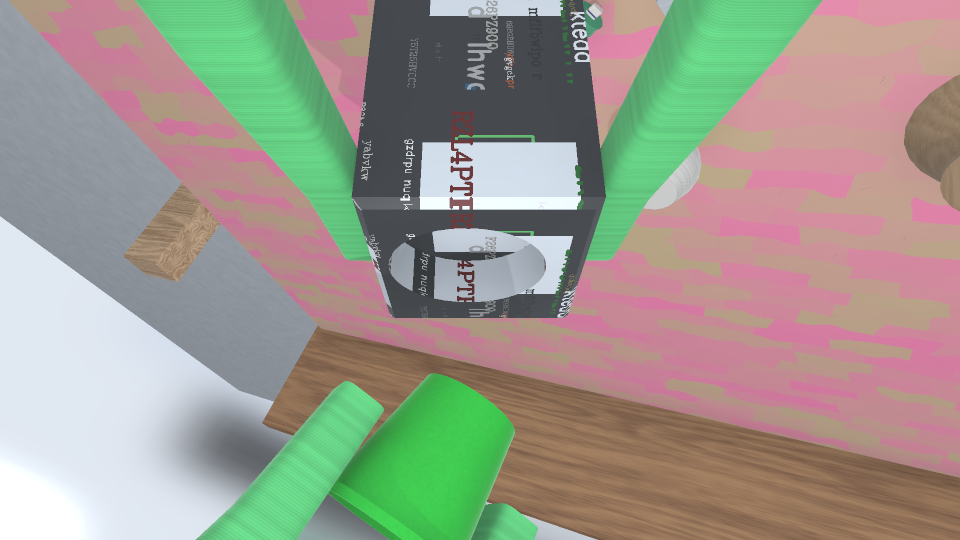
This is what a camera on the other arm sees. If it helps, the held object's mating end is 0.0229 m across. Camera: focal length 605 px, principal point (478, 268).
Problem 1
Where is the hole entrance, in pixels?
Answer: (467, 269)
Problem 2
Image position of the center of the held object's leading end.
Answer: (470, 405)
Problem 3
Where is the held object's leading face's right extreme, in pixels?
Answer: (514, 432)
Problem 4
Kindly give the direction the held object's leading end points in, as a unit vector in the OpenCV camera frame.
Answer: [0.53, -0.73, 0.44]
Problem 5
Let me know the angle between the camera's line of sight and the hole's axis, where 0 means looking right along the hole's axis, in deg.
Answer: 62
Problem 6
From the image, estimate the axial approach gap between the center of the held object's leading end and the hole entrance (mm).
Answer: 30
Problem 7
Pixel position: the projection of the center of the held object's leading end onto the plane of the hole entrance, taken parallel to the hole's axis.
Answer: (470, 282)
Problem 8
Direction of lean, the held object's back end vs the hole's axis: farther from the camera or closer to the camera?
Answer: closer
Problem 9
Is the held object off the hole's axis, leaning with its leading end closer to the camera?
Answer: no
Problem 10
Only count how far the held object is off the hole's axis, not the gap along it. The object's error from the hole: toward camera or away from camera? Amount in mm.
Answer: Away from camera, 7 mm.
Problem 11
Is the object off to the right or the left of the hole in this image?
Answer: The right
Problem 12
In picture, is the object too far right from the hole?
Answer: Yes
